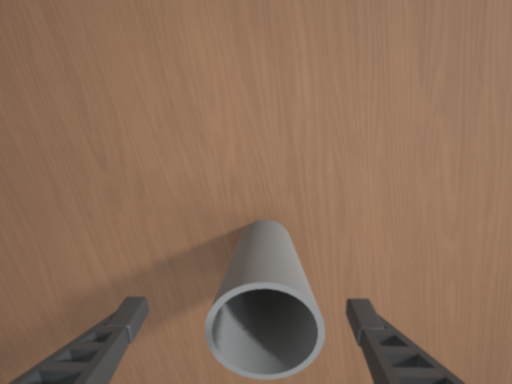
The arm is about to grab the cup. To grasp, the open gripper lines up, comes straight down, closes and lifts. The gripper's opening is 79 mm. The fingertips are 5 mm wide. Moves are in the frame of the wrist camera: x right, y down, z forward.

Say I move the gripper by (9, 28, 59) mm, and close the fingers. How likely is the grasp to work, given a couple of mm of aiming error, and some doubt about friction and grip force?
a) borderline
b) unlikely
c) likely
c

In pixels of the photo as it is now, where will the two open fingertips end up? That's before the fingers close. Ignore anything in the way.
(200, 312) and (330, 313)
